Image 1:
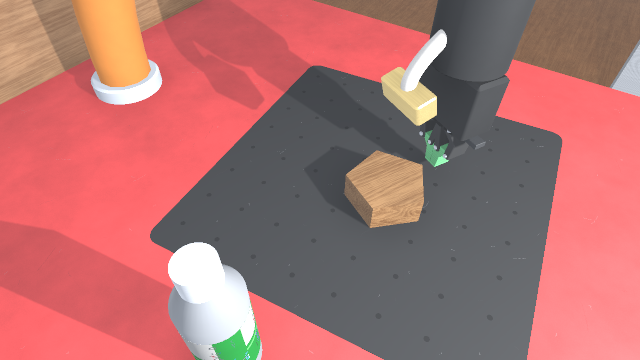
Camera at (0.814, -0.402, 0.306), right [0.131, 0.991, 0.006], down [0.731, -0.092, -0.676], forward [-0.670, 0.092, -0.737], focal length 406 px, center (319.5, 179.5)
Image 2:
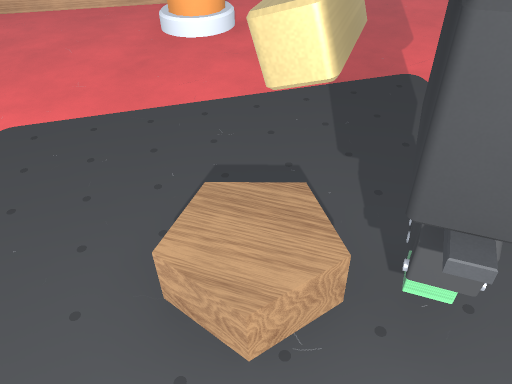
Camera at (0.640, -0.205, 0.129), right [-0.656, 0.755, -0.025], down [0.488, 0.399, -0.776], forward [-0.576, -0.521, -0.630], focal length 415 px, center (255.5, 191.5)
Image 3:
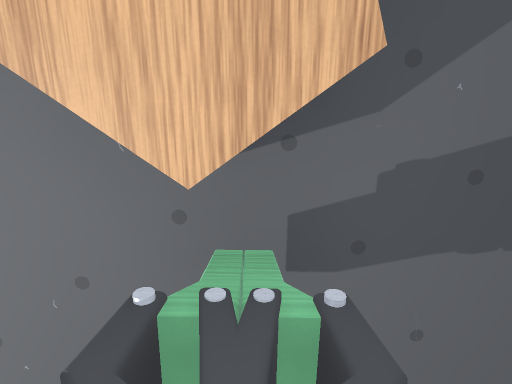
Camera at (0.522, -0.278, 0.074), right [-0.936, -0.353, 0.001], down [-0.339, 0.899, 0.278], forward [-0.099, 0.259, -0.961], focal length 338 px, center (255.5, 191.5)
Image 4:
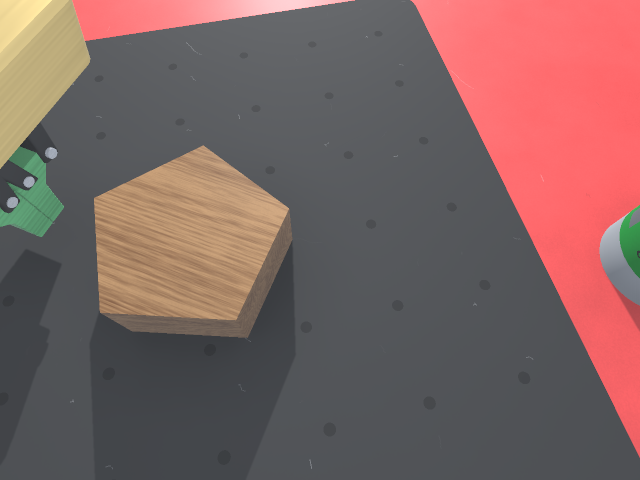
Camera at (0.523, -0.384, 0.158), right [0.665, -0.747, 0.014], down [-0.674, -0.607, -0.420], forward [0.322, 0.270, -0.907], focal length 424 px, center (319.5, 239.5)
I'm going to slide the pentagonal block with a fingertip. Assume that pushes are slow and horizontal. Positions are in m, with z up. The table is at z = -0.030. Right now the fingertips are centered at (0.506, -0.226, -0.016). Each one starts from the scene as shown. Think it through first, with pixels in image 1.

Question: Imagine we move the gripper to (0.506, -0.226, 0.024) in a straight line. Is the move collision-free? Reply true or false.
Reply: Path of the gripper's tip: (436, 159) to (444, 132)
Height above the table: 0.014 m to 0.054 m
Nothing is in the way.
Answer: true

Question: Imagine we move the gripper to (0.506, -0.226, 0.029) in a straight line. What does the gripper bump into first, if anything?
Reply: Path of the gripper's tip: (436, 159) to (445, 128)
Height above the table: 0.014 m to 0.059 m
Nothing is in the way.
Answer: Nothing

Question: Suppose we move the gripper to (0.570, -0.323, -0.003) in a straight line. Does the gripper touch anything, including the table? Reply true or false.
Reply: Path of the gripper's tip: (436, 159) to (365, 203)
Height above the table: 0.014 m to 0.027 m
After 0.022 m, a finger hits the pentagonal block at (422, 165).
Answer: true

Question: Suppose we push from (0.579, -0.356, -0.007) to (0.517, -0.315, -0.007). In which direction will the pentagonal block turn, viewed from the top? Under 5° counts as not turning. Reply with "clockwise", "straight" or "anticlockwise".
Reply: Center of mass: (386, 189)
Path: (333, 216) to (362, 167)
Looking along the push, its line passes 0.032 m left of the center of mass.
Pushing on the left turns it clockwise.
Answer: clockwise

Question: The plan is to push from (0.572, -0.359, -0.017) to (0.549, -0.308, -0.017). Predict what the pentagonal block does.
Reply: Center of mass: (386, 189)
Path: (329, 217) to (374, 195)
Looking along the push, its line passes 0.001 m left of the center of mass.
That leaves almost no lever to turn it.
Answer: It slides along with almost no turn.

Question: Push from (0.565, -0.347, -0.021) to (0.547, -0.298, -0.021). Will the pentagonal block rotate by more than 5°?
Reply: Center of mass: (386, 189)
Path: (339, 213) to (382, 195)
Looking along the push, its line passes 0.001 m right of the center of mass.
That leaves almost no lever to turn it.
Answer: No.
